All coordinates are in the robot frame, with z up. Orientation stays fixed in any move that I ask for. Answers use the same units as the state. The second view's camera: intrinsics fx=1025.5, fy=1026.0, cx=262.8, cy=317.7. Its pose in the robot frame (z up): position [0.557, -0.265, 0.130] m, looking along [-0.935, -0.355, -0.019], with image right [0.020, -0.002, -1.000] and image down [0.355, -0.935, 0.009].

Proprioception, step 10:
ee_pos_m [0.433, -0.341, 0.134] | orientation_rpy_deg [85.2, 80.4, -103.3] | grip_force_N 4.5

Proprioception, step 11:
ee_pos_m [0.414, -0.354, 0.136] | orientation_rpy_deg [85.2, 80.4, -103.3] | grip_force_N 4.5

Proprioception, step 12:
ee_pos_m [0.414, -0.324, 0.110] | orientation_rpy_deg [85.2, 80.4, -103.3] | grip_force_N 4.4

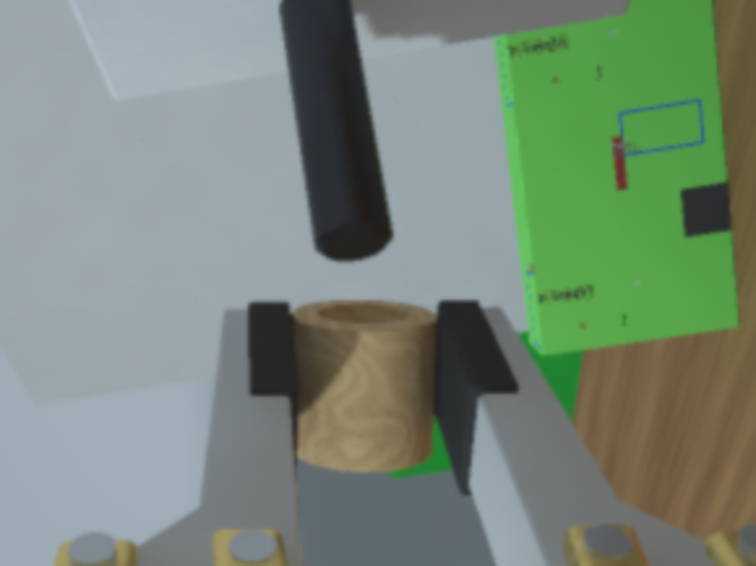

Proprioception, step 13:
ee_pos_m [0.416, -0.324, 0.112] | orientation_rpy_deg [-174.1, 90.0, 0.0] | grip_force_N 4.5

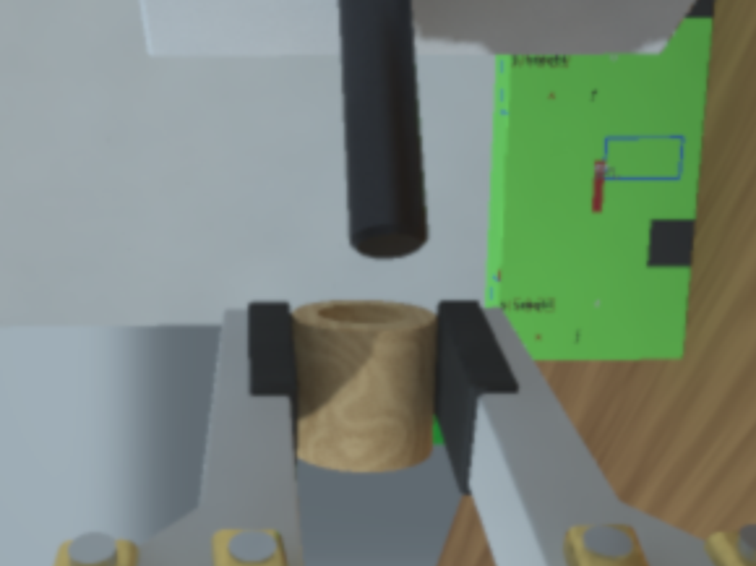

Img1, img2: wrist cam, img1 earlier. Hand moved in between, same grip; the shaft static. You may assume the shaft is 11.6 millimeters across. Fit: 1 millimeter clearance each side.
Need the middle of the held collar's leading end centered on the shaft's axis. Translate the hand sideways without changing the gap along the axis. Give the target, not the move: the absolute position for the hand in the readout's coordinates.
[0.420, -0.321, 0.108]

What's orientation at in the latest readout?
[-174.1, 90.0, 0.0]

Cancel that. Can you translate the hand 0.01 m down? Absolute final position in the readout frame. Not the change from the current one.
[0.416, -0.324, 0.102]
